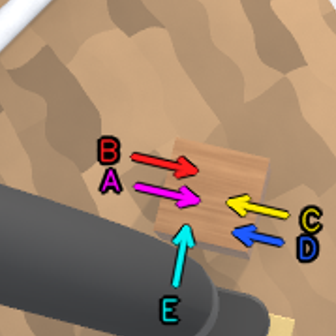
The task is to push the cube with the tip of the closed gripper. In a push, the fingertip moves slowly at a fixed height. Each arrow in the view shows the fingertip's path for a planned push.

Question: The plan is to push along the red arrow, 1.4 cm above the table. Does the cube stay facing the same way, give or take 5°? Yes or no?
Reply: No

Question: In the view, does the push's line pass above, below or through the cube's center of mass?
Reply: Above it

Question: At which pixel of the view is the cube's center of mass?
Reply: (214, 200)

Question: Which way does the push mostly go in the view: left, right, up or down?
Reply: right
